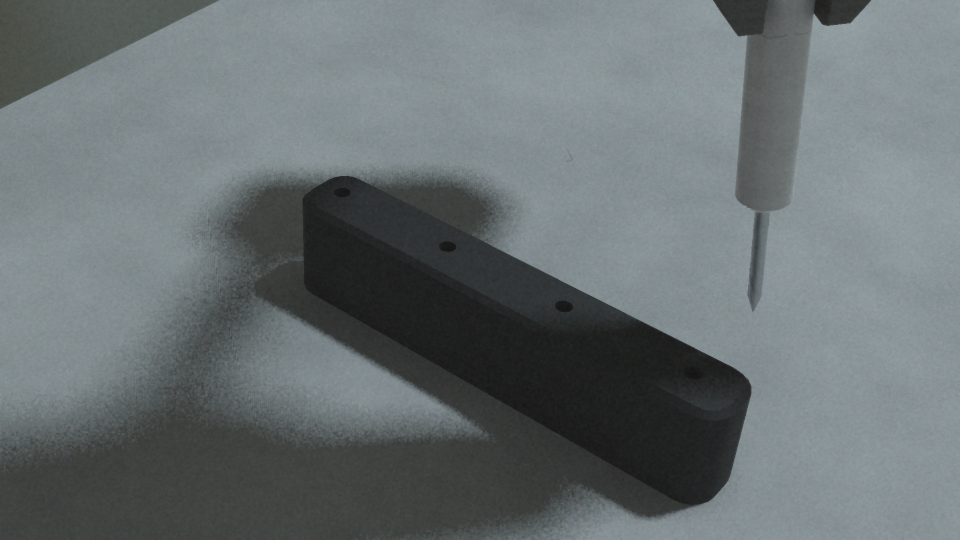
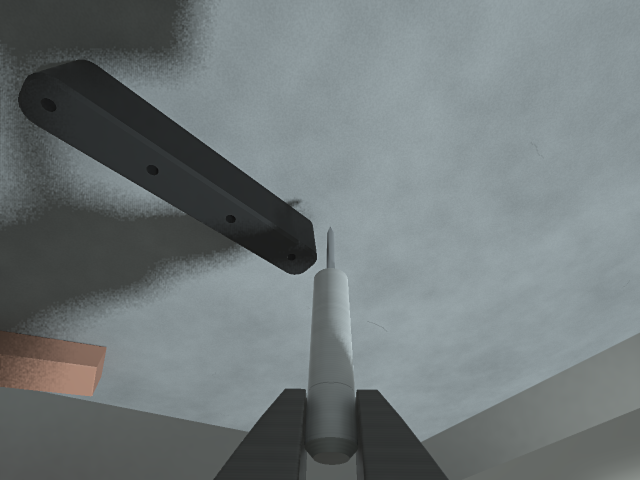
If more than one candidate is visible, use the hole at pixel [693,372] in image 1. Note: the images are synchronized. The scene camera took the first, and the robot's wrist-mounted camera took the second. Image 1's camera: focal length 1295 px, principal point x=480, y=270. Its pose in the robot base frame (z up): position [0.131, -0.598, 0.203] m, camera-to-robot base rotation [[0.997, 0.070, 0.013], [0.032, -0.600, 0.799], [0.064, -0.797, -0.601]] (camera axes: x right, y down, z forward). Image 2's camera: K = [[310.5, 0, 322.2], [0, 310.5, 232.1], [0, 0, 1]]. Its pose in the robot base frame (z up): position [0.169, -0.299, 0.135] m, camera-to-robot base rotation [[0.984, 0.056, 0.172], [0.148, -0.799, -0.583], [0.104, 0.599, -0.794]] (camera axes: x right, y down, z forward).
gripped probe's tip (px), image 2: x=330, y=227
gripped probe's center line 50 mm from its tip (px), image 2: x=330, y=326
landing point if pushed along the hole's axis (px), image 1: x=751, y=318

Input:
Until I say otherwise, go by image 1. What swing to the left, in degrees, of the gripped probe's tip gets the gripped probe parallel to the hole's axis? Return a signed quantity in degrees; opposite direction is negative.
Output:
6
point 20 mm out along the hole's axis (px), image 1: x=709, y=297

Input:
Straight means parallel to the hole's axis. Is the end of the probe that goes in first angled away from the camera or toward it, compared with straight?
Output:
away

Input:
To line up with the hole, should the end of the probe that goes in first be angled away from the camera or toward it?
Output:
toward
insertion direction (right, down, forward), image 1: [-0.06, 0.80, 0.60]
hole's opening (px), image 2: x=291, y=257
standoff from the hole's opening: 0.0021 m
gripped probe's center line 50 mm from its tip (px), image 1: x=771, y=115
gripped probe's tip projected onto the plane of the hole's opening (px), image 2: x=330, y=224
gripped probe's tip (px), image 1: x=753, y=311

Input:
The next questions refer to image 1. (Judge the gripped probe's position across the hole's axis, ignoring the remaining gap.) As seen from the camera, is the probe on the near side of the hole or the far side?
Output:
far

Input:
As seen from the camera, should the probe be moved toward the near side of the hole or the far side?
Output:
near
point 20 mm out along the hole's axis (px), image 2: x=292, y=289
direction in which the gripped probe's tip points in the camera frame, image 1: [0.06, 0.79, 0.62]
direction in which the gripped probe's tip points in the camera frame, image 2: [0.02, -0.61, 0.80]

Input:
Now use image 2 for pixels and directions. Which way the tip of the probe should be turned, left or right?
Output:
It should be turned to the left.

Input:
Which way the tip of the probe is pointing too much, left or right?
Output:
It points too much to the right.
